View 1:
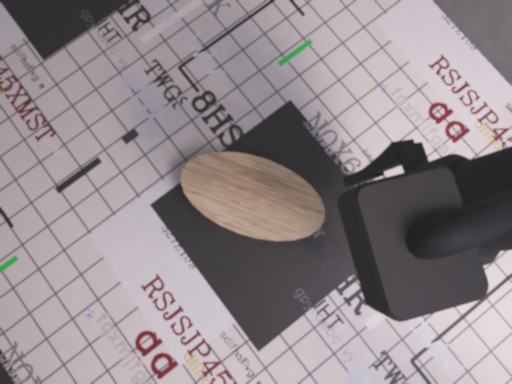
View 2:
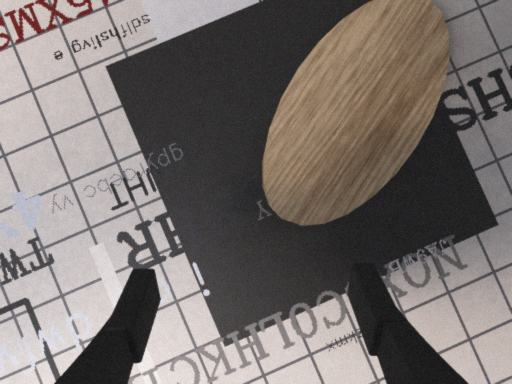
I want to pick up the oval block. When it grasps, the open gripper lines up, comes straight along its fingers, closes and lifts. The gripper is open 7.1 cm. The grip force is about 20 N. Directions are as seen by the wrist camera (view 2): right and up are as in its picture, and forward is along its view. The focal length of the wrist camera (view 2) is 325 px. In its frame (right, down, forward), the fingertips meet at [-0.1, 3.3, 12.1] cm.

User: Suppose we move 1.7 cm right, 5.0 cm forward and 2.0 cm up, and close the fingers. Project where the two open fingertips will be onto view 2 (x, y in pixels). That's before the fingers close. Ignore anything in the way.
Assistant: [219, 219] and [354, 216]

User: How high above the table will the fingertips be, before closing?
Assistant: 1.3 cm

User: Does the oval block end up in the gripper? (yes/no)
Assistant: no

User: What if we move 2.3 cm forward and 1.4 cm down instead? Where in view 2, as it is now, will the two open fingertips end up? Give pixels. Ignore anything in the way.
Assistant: [174, 301] and [334, 297]
